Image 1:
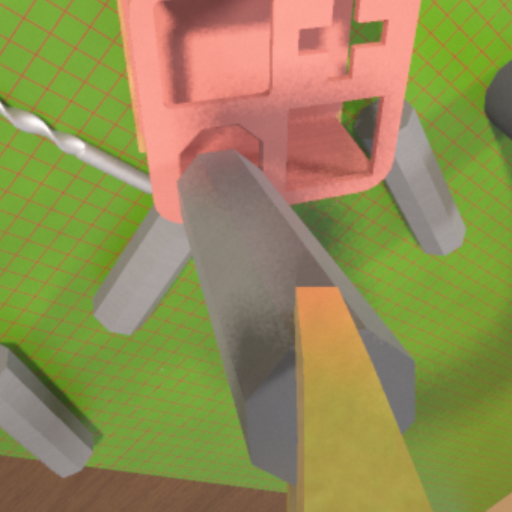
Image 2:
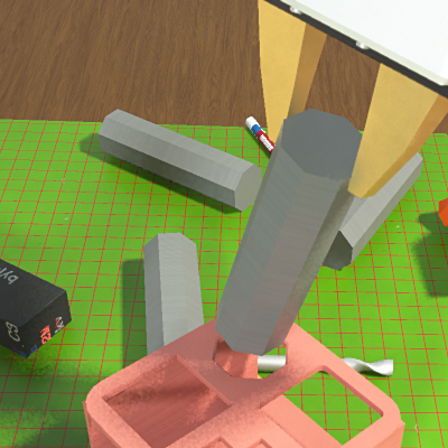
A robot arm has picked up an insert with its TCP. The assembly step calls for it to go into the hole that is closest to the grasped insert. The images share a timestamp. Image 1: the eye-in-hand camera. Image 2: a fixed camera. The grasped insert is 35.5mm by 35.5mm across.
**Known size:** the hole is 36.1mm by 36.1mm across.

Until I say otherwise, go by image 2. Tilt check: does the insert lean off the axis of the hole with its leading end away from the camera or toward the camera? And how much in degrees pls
away, 13°
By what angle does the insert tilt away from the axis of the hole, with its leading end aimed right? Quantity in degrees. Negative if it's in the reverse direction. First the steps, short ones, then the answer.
Leading end at [250, 324]
50 mm back along its center line: [274, 266]
If it were straight, that would be at [251, 246]
The difference has a component of 23.3 px right
At about 2.15 px/mm, that's 23.3 / 2.15 = 10.8 mm
Its rear end leans asin(10.8 / 50) = 12° that way, so its leading end points left
So: -12
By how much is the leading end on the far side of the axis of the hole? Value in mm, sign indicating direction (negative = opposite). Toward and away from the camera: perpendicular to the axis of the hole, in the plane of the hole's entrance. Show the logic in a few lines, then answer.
Image 2: leading end at [250, 324], hole at [250, 351]
Image 1: leading end at [220, 191], hole at [222, 163]
Let g be the gap along the axis, d the offset away from image 2's camera, and s the offset to the right in image 2
s ≈ -0.1 mm
In image 2 it looks 13.7 mm out along the axis: 0.7 g + 0.71 d = 13.7
In image 1 it looks -5.0 mm across the axis (right is positive): -0.83 d - 0.56 s = -5.0
Solving: g = 13.4 mm, d = 6.1 mm
So: 6.1
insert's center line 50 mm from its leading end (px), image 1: [245, 240]
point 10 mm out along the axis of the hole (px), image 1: [227, 176]
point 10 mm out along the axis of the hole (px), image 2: [250, 337]
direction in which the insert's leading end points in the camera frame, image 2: [-0.29, 0.52, 0.80]
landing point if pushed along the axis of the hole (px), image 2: [250, 342]
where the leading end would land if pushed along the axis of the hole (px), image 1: [213, 173]
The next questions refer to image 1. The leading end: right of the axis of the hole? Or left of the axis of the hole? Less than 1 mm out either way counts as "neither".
left
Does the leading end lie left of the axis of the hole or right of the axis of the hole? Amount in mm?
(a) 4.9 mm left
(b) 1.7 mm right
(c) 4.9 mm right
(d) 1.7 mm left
a
